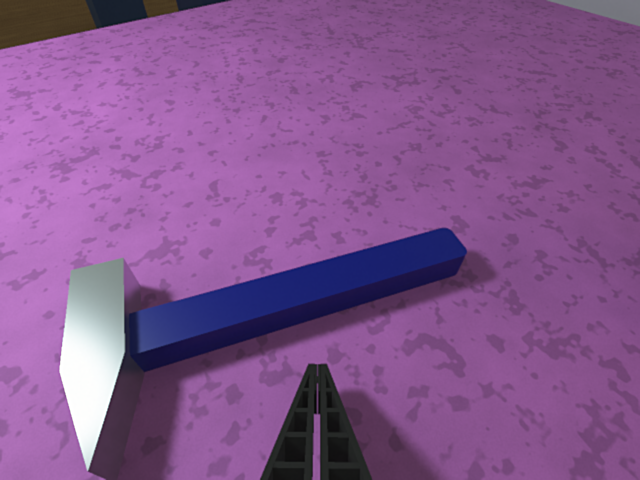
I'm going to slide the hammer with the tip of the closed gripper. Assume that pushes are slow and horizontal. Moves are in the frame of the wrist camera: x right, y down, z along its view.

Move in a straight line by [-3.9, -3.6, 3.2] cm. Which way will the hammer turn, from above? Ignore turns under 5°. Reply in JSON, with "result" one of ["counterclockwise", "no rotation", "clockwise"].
{"result": "counterclockwise"}
